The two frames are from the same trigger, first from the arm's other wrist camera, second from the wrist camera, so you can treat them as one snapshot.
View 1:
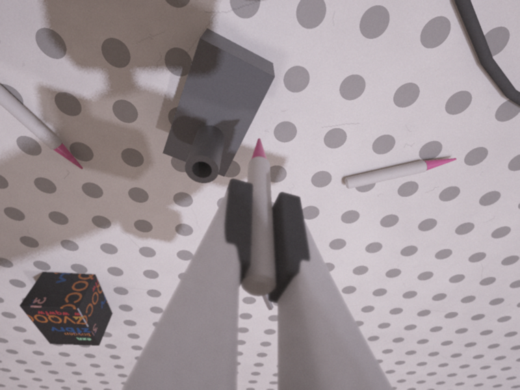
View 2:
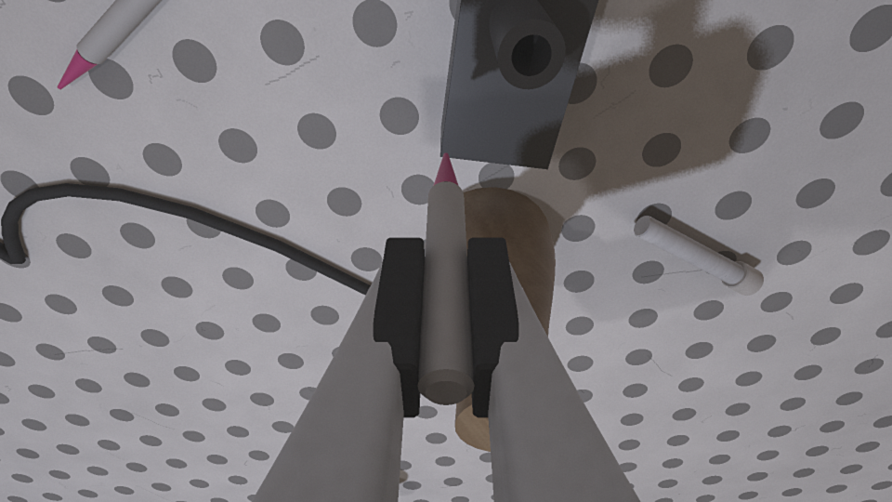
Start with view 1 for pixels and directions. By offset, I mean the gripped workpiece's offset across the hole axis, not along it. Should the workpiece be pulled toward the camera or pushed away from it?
pushed
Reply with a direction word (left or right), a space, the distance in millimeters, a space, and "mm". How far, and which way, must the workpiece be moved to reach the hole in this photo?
left 21 mm
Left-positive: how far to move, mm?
21 mm
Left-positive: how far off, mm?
-21 mm
